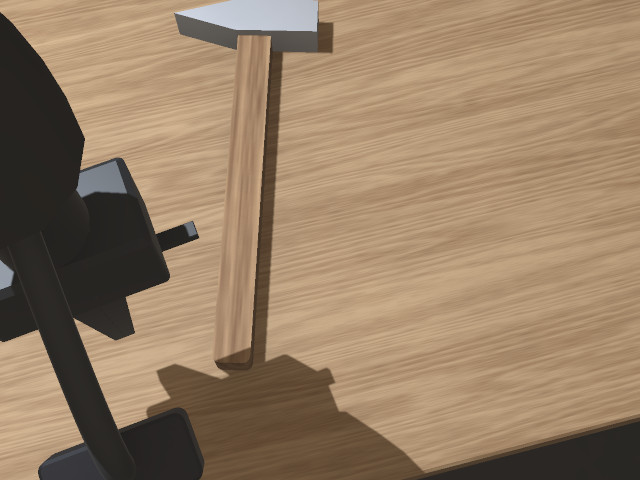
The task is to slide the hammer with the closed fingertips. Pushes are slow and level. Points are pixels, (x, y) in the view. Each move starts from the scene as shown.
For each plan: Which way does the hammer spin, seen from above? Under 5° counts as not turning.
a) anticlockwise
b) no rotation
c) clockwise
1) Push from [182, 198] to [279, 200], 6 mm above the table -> a
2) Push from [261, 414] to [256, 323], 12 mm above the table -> b
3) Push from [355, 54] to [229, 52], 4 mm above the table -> b
